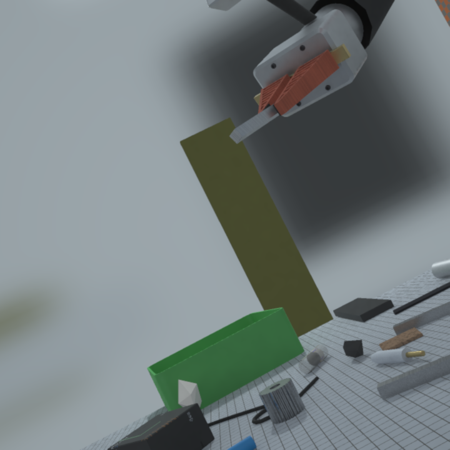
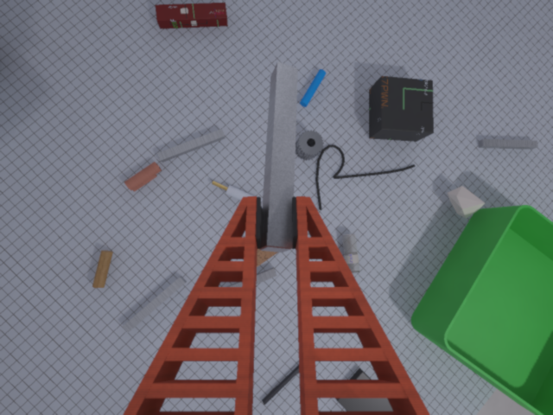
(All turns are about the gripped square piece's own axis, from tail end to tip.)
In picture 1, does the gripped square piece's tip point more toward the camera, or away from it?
Toward

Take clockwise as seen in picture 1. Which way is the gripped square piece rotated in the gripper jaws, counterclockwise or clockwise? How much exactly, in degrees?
19 deg counterclockwise

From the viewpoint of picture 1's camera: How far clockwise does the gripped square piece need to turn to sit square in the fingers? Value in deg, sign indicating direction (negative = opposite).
19

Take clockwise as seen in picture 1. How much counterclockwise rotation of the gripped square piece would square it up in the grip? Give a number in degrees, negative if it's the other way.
-19
